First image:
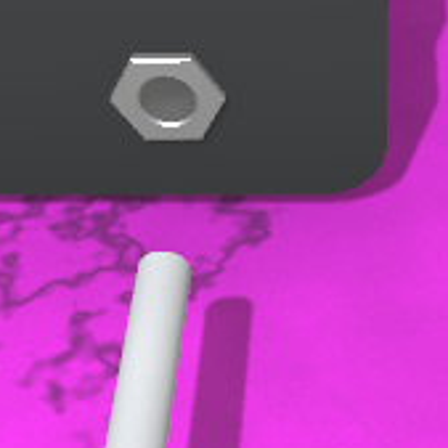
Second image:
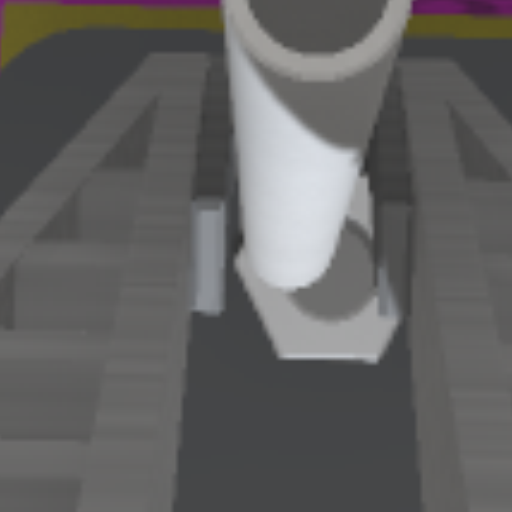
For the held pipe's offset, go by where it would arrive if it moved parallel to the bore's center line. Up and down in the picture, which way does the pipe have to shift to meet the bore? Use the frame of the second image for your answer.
Up

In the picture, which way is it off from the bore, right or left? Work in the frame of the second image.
left

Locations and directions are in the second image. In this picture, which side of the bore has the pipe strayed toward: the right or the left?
It has strayed toward the left.

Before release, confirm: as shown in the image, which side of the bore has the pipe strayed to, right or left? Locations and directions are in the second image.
Left
